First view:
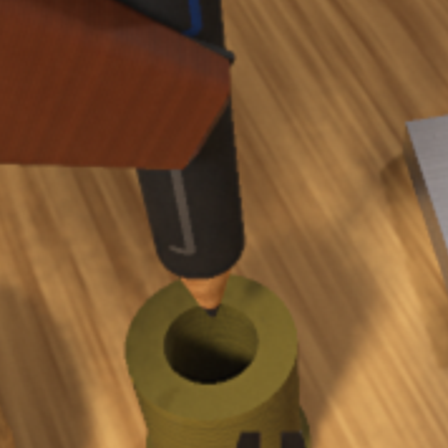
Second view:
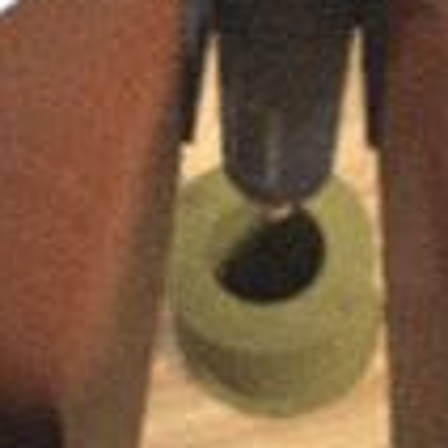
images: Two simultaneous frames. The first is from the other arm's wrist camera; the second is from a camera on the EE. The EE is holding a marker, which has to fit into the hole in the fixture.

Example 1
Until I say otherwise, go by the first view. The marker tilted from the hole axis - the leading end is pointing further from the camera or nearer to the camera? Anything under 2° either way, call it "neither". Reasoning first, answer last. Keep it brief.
If it were straight, the marker would be seen about 35° from end-on
It's seen about 31° from end-on
Its upper end leans 35 - 31 = 4° nearer to the camera, so its leading end points further from the camera
So: Further
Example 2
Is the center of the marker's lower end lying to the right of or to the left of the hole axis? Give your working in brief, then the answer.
Leading end at [212, 314], hole at [210, 343]
Gap along the axis ≈ 10.6 mm
Pushed straight in, it lands at [218, 350]
Its miss has a component of 6.4 px to the right
Scale that way ≈ 6.01 px/mm
Offset = 6.4 / 6.01 = 1.1 mm
So: Right
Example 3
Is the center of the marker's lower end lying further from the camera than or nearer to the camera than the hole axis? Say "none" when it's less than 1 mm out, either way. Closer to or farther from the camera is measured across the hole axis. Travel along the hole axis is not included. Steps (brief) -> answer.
The first view: leading end at [212, 314], hole at [210, 343]
The second view: leading end at [275, 215], hole at [266, 249]
Let g be the gap along the axis, d the offset away from the first view's camera, and s the offset to the right in the first view
s ≈ 1.1 mm
In the first view it looks 4.3 mm out along the axis: 0.55 g + 0.84 d = 4.3
In the second view it looks 1.8 mm across the axis (right is positive): -1.0 d + 0.07 s = 1.8
Solving: g = 10.4 mm, d = -1.7 mm
So: Nearer
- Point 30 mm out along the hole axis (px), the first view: [190, 226]
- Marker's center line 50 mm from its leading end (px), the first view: [171, 77]
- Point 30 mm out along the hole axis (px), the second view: [252, 166]
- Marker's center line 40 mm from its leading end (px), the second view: [282, 72]
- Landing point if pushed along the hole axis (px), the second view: [278, 241]
